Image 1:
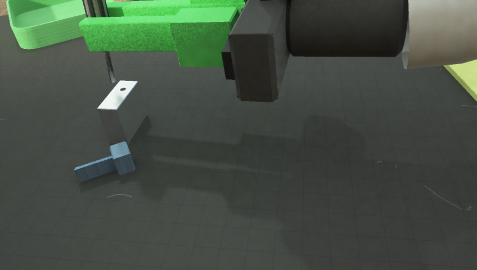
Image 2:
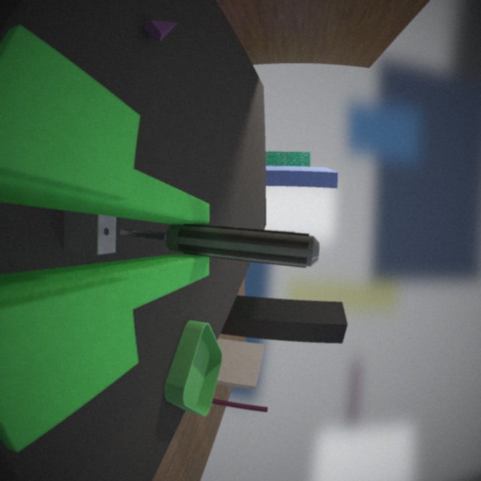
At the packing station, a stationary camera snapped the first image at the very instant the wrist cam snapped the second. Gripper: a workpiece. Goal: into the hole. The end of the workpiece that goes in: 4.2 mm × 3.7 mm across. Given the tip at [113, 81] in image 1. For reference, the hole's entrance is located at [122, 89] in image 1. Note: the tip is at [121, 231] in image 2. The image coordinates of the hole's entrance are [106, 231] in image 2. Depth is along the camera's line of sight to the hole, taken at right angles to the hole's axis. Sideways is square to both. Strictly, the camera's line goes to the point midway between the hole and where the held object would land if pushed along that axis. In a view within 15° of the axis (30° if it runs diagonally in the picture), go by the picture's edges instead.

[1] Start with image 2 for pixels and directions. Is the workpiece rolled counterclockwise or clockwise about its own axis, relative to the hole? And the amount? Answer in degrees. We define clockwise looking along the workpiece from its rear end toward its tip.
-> Unclear from this view: somewhere between 40° clockwise and 9° counterclockwise. A closer look or another angle would help.

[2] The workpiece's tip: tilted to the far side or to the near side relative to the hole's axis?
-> Far side

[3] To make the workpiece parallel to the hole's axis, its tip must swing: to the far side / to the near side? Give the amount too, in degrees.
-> Near side, 3°

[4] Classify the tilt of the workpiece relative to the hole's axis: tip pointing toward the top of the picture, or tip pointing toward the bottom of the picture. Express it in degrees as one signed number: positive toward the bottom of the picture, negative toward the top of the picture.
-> -3

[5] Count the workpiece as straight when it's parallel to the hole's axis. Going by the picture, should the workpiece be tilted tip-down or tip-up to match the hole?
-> tip-down

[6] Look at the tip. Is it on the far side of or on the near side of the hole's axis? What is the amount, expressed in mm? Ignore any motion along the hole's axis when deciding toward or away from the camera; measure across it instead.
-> Far side, 6.7 mm

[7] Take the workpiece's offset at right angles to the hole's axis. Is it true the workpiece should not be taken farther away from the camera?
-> Yes
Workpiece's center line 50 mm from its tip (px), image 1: [98, 20]
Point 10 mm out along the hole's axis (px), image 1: [119, 78]
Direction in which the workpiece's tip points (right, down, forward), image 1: [0.02, 0.80, 0.60]
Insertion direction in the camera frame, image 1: [0.08, 0.78, 0.62]
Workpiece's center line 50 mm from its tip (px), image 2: [194, 239]
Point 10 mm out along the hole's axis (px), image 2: [118, 231]
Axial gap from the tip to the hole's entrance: 6.6 mm
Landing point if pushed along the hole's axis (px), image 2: [113, 231]
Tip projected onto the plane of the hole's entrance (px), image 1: [115, 88]
